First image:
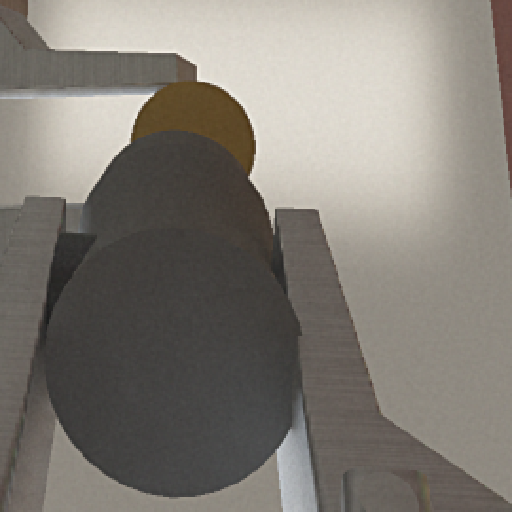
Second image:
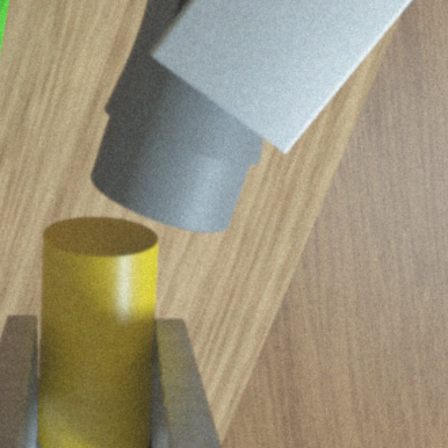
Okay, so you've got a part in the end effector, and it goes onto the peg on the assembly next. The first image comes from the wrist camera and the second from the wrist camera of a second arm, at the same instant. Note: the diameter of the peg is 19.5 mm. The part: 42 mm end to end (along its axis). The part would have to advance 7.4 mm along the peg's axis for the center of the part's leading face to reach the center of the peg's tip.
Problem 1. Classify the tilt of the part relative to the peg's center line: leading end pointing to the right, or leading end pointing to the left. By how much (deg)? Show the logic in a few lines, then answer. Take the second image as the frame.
Leading end at [158, 199]
10 mm back along its center line: [177, 142]
If it were straight, that would be at [160, 139]
The difference has a component of 16.6 px to the right
At about 6.21 px/mm, that's 16.6 / 6.21 = 2.7 mm
Its rear end leans asin(2.7 / 10) = 16° that way, so its leading end points to the left
Final answer: Left, 16 degrees
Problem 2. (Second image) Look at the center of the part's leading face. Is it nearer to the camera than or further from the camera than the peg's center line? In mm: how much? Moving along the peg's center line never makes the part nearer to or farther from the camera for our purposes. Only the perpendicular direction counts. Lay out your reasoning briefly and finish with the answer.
Leading end at [158, 199], peg at [100, 235]
Gap along the axis ≈ 7.4 mm
Pushed straight on, it lands at [156, 243]
Its miss has a component of 5.4 px nearer to the camera
Scale that way ≈ 2.12 px/mm
Offset = 5.4 / 2.12 = 2.5 mm
Final answer: Nearer, 2.5 mm
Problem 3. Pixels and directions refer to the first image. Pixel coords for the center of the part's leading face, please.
[175, 212]
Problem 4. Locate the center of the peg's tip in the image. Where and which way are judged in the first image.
[192, 145]
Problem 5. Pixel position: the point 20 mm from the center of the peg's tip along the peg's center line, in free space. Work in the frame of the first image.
[196, 145]
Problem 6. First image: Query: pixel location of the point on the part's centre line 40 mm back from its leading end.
[174, 351]
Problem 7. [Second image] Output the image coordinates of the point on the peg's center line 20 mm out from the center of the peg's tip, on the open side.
[104, 118]
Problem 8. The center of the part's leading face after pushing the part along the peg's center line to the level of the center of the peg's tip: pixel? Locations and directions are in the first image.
[175, 209]
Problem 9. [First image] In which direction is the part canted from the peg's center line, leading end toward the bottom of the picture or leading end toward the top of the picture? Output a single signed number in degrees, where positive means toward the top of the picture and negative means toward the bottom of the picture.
16
